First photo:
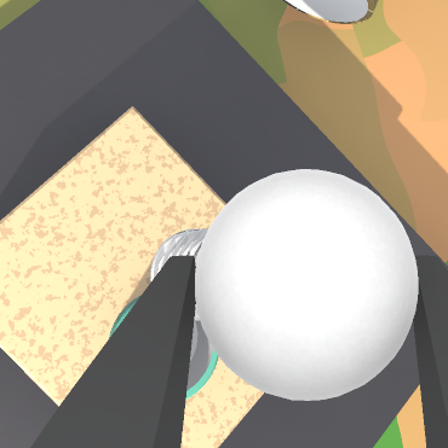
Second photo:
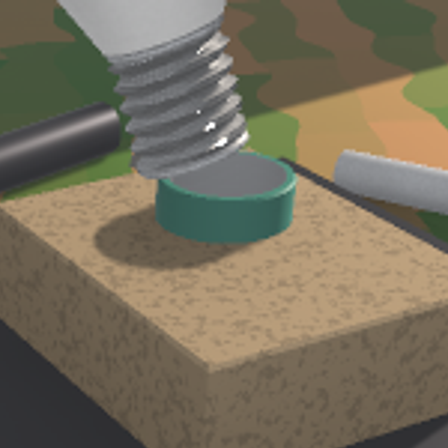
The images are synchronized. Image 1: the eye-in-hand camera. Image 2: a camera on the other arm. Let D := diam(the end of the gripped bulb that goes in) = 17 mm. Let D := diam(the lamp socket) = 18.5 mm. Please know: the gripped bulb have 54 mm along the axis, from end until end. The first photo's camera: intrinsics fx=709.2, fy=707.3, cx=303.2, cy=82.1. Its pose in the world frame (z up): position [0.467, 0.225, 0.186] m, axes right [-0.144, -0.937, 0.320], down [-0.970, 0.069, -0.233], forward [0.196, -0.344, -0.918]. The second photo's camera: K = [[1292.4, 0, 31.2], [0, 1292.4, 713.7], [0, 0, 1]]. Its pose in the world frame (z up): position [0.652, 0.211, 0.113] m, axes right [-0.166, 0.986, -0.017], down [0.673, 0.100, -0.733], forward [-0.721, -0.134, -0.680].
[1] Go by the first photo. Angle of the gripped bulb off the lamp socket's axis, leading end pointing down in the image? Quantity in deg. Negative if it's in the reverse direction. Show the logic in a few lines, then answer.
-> Leading end at (188, 273)
50 mm back along its center line: (362, 283)
If it were straight, that would be at (254, 278)
The difference has a component of 6.2 px down in the image
At about 7.75 px/mm, that's 6.2 / 7.75 = 0.8 mm
Its tail end leans asin(0.8 / 50) = 1° that way, so its leading end points up in the image
Final answer: -1

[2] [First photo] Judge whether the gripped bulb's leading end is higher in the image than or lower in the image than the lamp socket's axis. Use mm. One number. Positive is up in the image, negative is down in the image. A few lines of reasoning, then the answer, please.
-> Leading end at (188, 273), lamp socket at (166, 347)
Gap along the axis ≈ 7.1 mm
Pushed straight in, it lands at (182, 272)
Its miss has a component of 74.6 px up in the image
Scale that way ≈ 5.24 px/mm
Offset = 74.6 / 5.24 = 14.2 mm
Final answer: 14.2

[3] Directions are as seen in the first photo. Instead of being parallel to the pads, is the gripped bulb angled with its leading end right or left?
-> Left

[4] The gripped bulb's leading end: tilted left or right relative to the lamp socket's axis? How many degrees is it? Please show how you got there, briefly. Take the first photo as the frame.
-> Leading end at (188, 273)
50 mm back along its center line: (362, 283)
If it were straight, that would be at (254, 278)
The difference has a component of 114.3 px right
At about 7.07 px/mm, that's 114.3 / 7.07 = 16.2 mm
Its tail end leans asin(16.2 / 50) = 19° that way, so its leading end points left
Final answer: Left, 19°
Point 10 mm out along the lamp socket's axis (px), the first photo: (174, 353)
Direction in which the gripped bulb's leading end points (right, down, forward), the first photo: [-0.61, 0.18, 0.77]
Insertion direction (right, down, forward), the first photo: [-0.32, 0.23, 0.92]
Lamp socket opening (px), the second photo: (226, 173)
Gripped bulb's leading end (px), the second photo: (193, 157)
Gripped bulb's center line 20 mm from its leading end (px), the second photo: (156, 8)
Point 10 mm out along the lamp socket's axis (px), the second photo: (232, 105)
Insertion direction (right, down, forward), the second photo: [0.02, 0.73, 0.68]
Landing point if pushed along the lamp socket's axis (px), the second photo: (190, 206)
